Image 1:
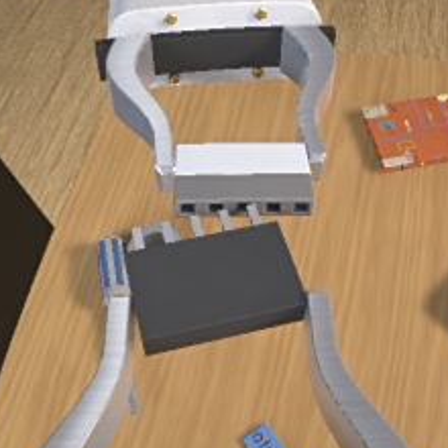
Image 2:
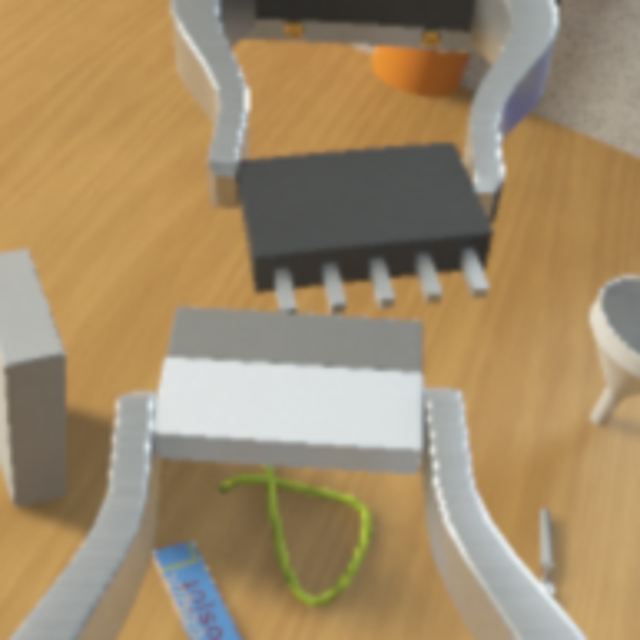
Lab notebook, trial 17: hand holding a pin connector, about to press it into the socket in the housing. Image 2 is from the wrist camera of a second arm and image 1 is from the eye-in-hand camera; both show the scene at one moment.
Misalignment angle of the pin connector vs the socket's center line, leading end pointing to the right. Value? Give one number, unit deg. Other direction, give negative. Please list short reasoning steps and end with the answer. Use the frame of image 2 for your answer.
Leading end at (386, 303)
30 mm back along its center line: (351, 185)
If it were straight, that would be at (389, 178)
The difference has a component of 37.3 px to the left
At about 5.46 px/mm, that's 37.3 / 5.46 = 6.8 mm
Its tail end leans asin(6.8 / 30) = 13° that way, so its leading end points to the right
So: 13
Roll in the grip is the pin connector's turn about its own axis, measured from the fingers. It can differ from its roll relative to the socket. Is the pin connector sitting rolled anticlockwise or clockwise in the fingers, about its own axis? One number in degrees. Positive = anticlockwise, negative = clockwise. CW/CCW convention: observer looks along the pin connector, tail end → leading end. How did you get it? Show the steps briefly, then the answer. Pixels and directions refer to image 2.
Across its leading end, its midline runs from (281, 315) to (487, 292)
Square in the fingers, that would run from (281, 314) to (487, 293)
So it's rolled about 0°
So: 0
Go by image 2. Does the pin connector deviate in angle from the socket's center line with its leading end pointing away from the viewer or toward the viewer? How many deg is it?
toward, 3°
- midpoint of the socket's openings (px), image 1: (244, 208)
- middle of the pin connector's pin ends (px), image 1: (194, 218)
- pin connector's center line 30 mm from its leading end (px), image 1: (221, 311)
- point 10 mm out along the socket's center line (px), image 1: (245, 235)
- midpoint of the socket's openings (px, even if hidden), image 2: (298, 326)
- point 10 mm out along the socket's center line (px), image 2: (303, 279)
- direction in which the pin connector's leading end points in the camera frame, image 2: [0.16, 0.79, -0.59]
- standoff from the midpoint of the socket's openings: 4.7 mm
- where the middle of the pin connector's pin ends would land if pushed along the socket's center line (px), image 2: (386, 325)
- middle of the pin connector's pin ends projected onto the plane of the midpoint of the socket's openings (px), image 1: (194, 206)
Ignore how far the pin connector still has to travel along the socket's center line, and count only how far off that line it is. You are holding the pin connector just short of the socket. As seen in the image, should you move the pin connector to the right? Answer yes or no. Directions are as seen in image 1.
Yes
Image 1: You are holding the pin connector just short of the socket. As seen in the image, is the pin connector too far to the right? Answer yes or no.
No
